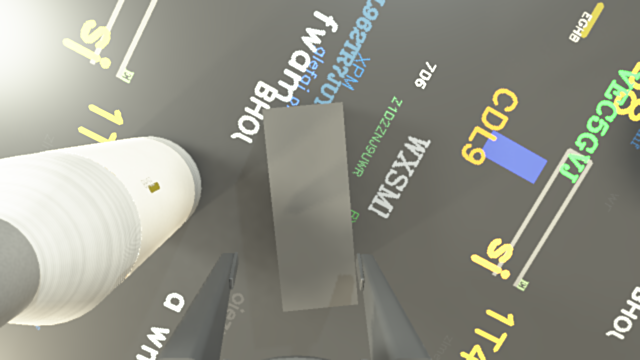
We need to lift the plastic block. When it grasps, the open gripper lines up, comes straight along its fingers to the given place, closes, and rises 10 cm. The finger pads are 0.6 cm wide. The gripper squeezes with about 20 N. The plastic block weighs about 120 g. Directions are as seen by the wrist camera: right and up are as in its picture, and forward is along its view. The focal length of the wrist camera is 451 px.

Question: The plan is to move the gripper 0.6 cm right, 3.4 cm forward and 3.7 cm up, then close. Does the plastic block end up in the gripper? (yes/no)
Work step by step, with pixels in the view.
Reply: Open fingertips: [264, 166] and [363, 168]
Their height above the table: 2.2 cm
Way in: clear.
The fingers overlap it by 2.6 cm from their tips.
Width at the pads: 3.3 cm
Once gripped, the pads press on it head-on.
Weight: about 120 g
Center of mass: [310, 200]
The pads can hold that.
Answer: yes
